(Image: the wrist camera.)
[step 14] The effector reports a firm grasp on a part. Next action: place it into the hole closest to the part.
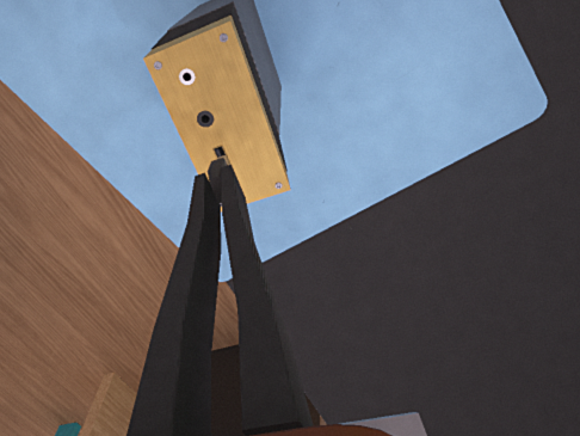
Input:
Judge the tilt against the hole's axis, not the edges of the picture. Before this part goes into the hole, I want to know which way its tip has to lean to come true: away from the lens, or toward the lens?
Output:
Toward the lens
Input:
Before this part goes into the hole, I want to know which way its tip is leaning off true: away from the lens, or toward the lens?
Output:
Away from the lens
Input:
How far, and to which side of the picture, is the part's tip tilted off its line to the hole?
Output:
5° to the right
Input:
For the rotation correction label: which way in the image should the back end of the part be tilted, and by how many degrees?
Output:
Right, 5°
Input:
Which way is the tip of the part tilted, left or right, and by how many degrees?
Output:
Right, 5 degrees
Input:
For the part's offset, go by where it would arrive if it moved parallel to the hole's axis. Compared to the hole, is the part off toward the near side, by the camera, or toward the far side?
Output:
Toward the near side, 1.8 mm.
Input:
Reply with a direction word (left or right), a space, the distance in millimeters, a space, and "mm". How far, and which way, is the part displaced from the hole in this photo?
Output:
right 2.4 mm
